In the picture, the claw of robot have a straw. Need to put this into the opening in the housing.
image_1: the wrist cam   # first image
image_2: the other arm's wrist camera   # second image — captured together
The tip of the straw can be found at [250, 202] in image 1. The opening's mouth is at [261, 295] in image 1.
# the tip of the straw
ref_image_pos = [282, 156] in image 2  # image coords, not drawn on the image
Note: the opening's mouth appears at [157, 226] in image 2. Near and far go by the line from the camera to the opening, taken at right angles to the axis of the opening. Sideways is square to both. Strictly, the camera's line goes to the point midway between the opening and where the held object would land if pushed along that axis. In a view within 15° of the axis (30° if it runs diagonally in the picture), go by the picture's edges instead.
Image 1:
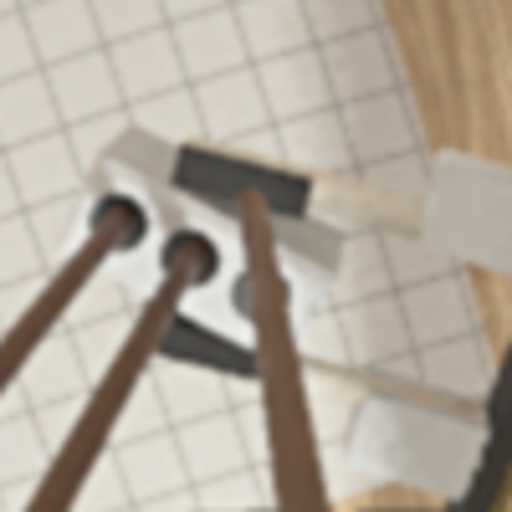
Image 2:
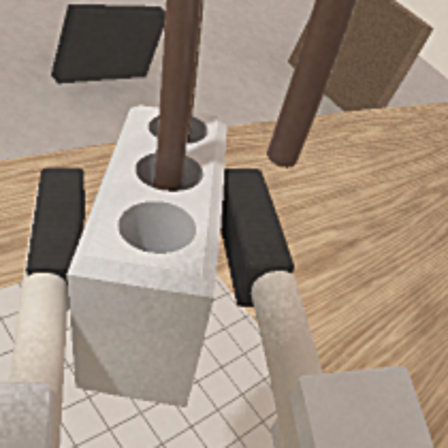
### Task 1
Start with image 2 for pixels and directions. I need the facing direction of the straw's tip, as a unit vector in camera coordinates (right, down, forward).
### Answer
[-0.05, 0.66, 0.75]
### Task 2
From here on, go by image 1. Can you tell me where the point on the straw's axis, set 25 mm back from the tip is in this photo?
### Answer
[256, 235]
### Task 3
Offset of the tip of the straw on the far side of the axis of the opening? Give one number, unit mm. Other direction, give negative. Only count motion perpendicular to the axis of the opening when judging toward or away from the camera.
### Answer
-20.6
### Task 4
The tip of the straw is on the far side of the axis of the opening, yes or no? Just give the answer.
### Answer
No
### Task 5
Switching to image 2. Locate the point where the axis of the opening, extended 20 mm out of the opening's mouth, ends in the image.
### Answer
[166, 122]
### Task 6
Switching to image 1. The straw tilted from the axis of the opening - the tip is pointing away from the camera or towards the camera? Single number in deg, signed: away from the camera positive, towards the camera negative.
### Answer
+4
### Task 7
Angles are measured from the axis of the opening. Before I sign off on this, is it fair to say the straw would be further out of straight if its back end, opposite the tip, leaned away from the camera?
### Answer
No
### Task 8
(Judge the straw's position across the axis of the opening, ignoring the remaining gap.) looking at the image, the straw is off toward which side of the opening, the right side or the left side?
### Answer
the left side
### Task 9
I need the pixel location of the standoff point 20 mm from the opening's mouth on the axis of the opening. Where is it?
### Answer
[249, 327]
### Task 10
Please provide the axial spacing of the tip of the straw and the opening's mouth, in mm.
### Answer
10.2
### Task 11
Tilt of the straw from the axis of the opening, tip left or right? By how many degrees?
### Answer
8 degrees left
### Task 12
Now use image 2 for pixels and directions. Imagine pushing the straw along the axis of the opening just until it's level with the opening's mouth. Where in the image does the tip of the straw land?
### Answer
[270, 202]
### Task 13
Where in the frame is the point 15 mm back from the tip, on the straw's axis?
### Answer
[307, 85]
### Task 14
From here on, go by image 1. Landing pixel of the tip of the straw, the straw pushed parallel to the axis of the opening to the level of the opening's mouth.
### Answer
[256, 190]
